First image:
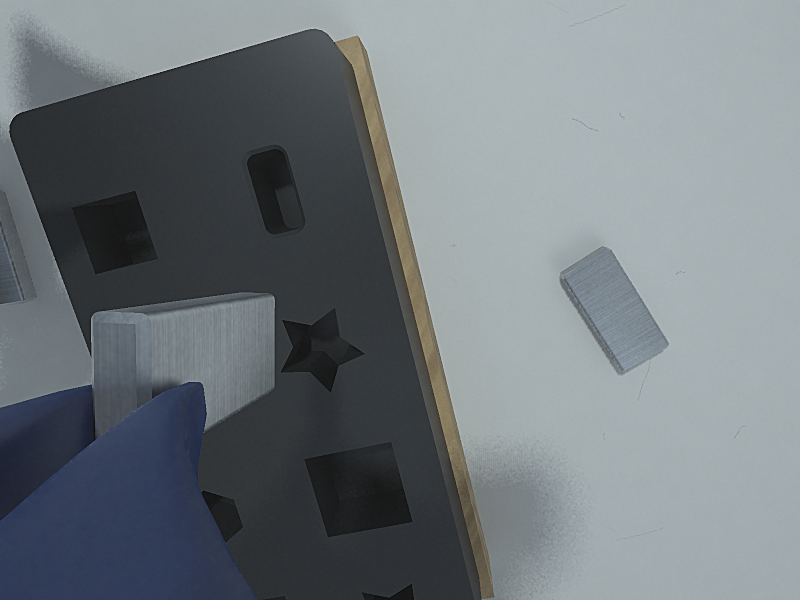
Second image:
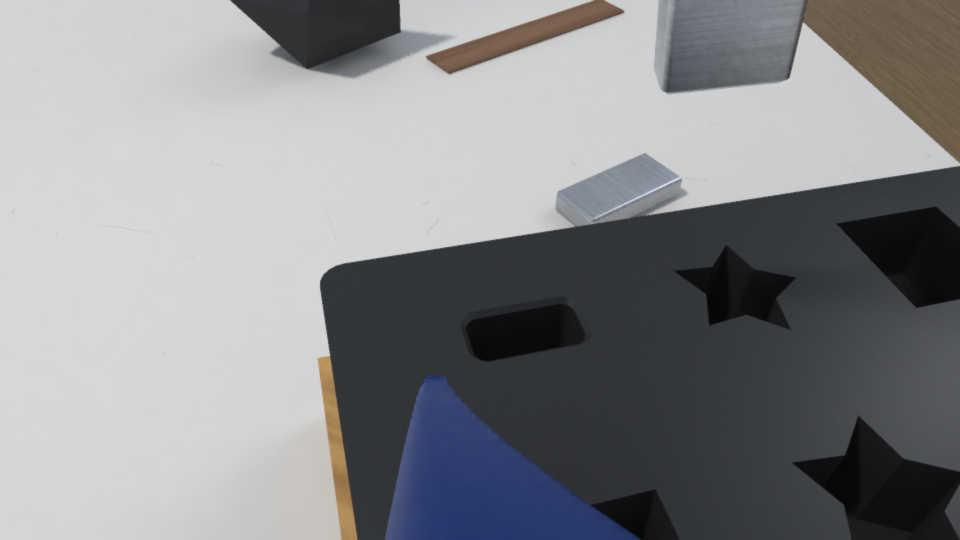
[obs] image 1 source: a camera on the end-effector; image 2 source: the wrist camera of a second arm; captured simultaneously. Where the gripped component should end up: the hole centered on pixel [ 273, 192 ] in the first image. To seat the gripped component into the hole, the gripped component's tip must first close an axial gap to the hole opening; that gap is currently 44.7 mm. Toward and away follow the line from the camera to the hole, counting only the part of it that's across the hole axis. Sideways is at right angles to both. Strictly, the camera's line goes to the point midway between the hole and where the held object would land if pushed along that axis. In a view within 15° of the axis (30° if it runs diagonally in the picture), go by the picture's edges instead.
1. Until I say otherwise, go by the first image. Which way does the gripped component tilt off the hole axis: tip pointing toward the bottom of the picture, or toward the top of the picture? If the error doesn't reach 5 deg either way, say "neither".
Down
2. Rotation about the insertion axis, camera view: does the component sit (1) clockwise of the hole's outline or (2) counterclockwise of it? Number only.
1
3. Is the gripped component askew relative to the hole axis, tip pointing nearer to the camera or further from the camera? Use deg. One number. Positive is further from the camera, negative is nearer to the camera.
-1
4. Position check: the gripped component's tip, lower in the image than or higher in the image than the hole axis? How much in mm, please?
Lower, 27.0 mm
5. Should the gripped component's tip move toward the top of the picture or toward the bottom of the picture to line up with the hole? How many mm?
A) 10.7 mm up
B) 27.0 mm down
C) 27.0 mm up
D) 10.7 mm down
C
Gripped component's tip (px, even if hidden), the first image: x=257, y=341
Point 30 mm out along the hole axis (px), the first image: x=231, y=196
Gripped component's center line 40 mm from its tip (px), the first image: x=117, y=391
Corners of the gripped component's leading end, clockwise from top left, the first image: x=243, y=298, x=271, y=299, x=270, y=384, x=243, y=383
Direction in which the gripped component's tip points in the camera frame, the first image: [0.15, -0.07, 0.99]
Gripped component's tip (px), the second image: x=719, y=78
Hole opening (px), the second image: x=525, y=327
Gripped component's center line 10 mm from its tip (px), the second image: x=728, y=15
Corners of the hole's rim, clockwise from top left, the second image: x=463, y=317, x=570, y=298, x=590, y=338, x=477, y=359
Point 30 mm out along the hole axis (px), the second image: x=539, y=193
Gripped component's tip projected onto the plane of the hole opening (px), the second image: x=659, y=293
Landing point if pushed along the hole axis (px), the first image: x=311, y=292
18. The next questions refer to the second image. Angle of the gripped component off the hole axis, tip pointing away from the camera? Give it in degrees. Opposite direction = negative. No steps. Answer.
7
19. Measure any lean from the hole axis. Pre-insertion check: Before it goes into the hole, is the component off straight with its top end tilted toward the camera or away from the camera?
Its top end is tilted 7° toward the camera.
